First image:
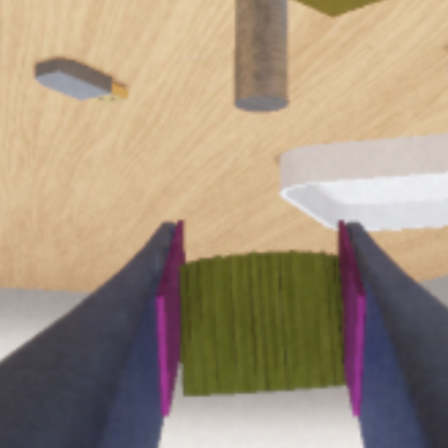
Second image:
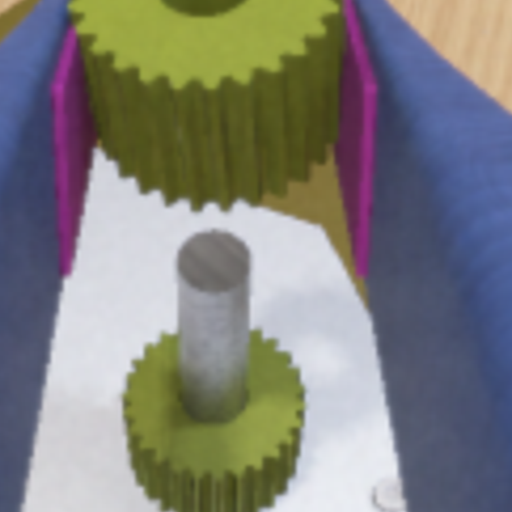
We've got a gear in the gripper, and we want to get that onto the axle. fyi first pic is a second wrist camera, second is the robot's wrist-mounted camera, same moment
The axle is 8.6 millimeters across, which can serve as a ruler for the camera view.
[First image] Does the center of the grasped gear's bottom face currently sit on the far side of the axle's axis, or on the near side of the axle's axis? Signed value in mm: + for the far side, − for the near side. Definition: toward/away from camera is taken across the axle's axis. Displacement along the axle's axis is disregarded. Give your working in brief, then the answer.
The first image: leading end at (257, 264), axle at (261, 104)
The second image: leading end at (219, 109), axle at (213, 261)
Let g be the gap along the axis, d the offset away from the first image's camera, and s the offset to the right in the first image
s ≈ -0.5 mm
In the first image it looks 24.3 mm out along the axis: 0.95 g + 0.3 d = 24.3
In the second image it looks 15.1 mm out along the axis: 0.52 g + 0.85 d = 15.1
Solving: g = 24.8 mm, d = 2.6 mm
Answer: 2.6

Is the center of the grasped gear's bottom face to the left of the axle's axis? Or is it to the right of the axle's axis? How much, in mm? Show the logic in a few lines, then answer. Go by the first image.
Leading end at (257, 264), axle at (261, 104)
Gap along the axis ≈ 24.6 mm
Pushed straight on, it lands at (257, 109)
Its miss has a component of 3.5 px left
Scale that way ≈ 6.39 px/mm
Offset = 3.5 / 6.39 = 0.5 mm
Answer: left, 0.5 mm

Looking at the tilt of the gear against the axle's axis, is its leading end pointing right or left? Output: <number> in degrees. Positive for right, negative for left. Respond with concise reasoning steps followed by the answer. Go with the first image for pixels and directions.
Leading end at (257, 264)
10 mm back along its center line: (262, 329)
If it were straight, that would be at (257, 329)
The difference has a component of 4.6 px right
At about 6.7 px/mm, that's 4.6 / 6.7 = 0.7 mm
Its tail end leans asin(0.7 / 10) = 4° that way, so its leading end points left
Answer: -4
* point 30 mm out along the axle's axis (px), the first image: (261, 297)
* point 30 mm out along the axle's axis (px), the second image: (213, 97)
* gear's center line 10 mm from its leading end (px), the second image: (212, 46)
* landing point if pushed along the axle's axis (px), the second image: (218, 240)

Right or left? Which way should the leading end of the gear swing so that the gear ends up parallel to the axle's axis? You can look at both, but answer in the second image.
left

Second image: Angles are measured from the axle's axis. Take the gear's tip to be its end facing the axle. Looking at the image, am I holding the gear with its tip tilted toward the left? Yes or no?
No

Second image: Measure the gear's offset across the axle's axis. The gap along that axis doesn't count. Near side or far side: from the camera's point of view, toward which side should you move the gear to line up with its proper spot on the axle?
Near side

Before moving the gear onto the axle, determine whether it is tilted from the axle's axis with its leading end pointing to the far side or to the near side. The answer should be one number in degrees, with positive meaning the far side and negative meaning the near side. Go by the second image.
1
